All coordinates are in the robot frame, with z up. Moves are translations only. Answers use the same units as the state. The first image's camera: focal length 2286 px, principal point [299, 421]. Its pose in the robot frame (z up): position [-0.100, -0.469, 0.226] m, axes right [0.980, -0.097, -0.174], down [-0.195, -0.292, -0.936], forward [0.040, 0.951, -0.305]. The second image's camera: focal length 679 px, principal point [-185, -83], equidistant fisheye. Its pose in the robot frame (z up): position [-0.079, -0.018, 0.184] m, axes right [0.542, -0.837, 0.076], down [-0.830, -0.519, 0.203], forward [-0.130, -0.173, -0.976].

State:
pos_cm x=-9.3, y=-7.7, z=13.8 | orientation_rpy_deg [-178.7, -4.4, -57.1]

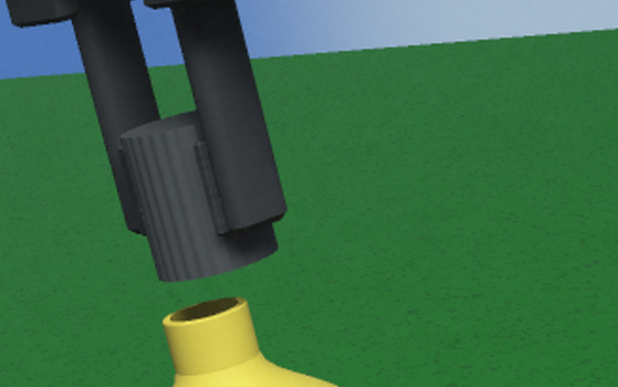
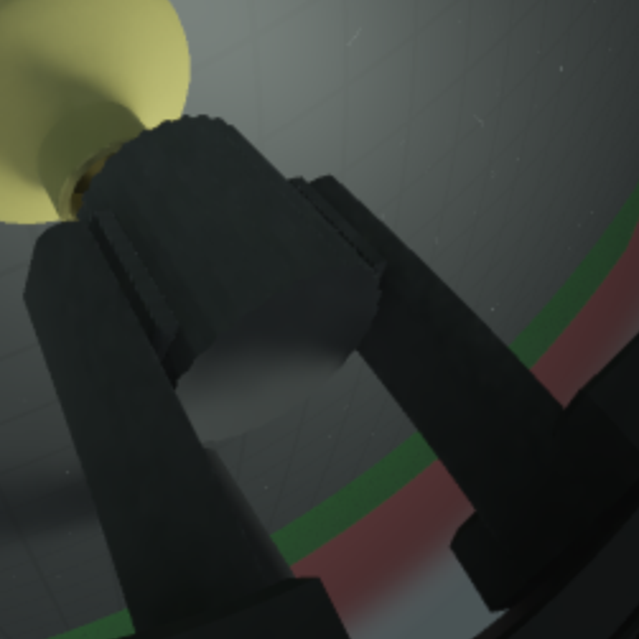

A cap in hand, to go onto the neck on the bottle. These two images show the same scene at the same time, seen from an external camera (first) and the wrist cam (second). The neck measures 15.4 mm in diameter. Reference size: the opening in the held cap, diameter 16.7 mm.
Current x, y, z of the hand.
x=-9.3, y=-7.7, z=13.8

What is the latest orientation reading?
[-178.7, -4.4, -57.1]

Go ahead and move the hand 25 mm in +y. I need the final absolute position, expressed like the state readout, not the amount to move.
x=-9.3, y=-5.2, z=13.8
